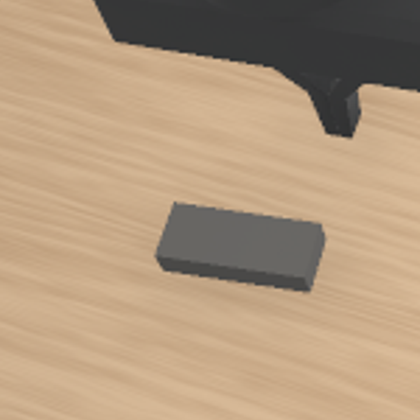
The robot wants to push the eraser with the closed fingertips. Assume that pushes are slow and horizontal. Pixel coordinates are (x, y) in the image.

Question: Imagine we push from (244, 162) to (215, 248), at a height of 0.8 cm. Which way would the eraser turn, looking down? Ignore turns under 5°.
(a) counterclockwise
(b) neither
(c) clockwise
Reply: a
